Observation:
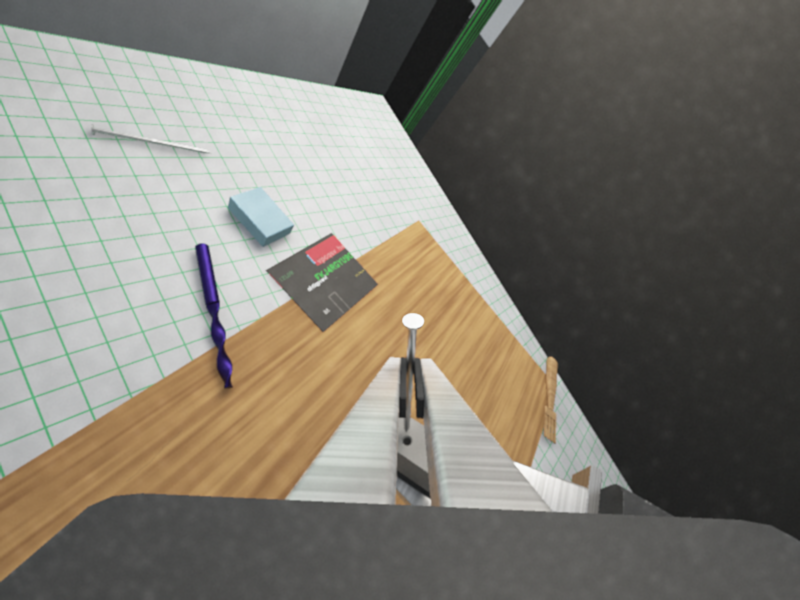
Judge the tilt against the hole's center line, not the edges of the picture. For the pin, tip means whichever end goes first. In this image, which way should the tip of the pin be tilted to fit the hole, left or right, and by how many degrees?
Right, 3 degrees

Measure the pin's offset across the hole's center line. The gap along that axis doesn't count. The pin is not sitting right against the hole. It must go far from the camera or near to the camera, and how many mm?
Near to the camera, by 4.5 mm.

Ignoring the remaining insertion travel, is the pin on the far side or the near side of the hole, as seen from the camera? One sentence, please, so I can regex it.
It is on the far side.

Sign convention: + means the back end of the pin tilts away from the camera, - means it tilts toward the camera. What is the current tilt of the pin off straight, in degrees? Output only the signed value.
+2

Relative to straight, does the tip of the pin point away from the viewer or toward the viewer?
toward
